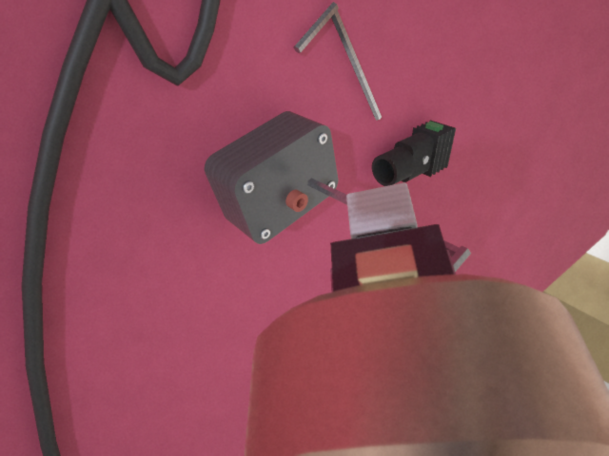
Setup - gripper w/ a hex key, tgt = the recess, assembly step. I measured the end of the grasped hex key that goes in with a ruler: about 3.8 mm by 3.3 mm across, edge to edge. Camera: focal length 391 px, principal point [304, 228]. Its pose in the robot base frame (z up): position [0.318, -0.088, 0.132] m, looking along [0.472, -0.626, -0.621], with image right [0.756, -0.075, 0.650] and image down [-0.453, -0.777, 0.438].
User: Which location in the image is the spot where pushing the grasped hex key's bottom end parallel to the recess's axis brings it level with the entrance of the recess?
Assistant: [305, 179]
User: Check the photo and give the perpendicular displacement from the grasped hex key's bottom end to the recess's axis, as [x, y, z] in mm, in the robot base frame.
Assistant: [-3.5, -9.7, 0.0]
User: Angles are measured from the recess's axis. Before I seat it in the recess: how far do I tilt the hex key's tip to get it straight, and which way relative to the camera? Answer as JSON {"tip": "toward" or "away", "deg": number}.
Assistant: {"tip": "toward", "deg": 2}
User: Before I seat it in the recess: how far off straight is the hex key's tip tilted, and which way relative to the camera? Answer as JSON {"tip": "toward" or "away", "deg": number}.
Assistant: {"tip": "away", "deg": 2}
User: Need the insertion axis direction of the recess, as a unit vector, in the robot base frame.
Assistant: [0.00, 0.00, -1.00]
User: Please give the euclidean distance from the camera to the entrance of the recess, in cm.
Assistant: 16.1 cm
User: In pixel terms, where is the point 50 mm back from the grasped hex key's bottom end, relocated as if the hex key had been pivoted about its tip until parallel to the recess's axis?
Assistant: [415, 240]
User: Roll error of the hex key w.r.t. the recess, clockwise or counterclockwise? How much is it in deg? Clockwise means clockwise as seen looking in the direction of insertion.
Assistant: Unclear from this view: probably between 18 degrees clockwise and 20 degrees counterclockwise. A closer look or another angle would help.
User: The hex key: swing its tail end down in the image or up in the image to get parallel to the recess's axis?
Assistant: Down
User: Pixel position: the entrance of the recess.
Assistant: [300, 202]
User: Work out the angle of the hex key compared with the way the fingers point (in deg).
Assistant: 43 degrees
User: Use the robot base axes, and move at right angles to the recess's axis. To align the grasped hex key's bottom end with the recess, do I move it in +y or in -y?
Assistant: -y
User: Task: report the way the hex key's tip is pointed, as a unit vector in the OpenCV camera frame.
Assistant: [-0.64, -0.39, 0.66]
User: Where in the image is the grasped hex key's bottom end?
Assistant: [310, 182]
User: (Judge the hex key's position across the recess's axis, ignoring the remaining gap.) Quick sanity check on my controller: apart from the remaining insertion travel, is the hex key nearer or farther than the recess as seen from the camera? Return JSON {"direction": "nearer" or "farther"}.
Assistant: {"direction": "nearer"}
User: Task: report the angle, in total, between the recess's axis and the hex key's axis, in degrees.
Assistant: 3 degrees
